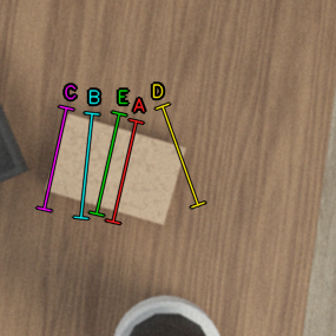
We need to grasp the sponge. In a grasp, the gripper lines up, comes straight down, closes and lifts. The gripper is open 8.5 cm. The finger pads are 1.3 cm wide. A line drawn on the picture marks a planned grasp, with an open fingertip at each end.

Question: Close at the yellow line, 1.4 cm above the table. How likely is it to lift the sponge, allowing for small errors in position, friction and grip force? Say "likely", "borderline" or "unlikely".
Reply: unlikely
